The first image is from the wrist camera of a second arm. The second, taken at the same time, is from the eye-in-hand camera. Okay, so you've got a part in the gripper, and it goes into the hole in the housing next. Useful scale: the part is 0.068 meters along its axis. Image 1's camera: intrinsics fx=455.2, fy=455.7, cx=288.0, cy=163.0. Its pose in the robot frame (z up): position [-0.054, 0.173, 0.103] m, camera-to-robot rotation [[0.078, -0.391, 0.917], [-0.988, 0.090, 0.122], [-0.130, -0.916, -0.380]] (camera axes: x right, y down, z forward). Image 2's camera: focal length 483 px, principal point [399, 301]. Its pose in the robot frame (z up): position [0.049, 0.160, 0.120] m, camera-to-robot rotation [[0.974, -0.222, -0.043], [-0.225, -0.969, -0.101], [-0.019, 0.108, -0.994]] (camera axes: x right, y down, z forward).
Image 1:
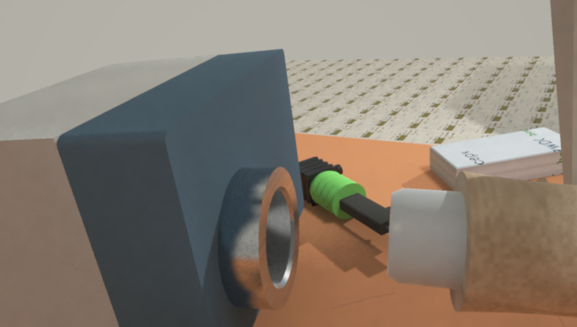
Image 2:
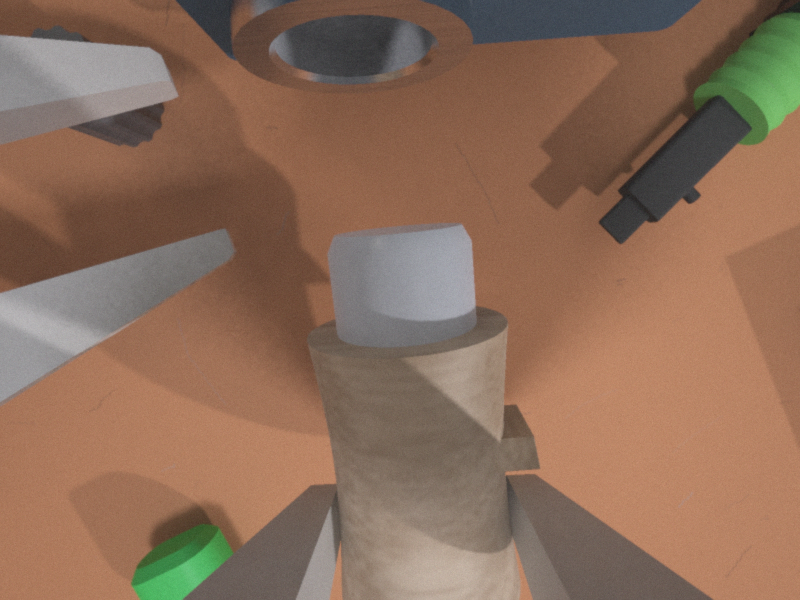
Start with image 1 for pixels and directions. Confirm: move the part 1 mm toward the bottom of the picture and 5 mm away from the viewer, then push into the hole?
No. That move goes the wrong way. Tilt the part's back end 4° toward the top of the picture and 4° toward the viewer, pivoting on its leading end. Shift the part 1 mm toward the bottom of the picture and 5 mm toward the viewer. Then guide it straight in.
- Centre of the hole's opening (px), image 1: [281, 236]
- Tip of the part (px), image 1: [389, 234]
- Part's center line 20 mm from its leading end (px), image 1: [471, 241]
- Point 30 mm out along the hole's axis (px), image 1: [398, 239]
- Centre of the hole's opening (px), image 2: [355, 55]
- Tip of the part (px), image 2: [397, 229]
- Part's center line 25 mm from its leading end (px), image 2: [410, 370]
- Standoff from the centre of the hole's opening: 27 mm
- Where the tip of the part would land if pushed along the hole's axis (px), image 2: [387, 57]
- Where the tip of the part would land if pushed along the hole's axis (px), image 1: [287, 232]
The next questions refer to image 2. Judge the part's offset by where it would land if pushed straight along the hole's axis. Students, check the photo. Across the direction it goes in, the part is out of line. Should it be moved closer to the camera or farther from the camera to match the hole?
Closer
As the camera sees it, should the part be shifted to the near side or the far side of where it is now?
the near side
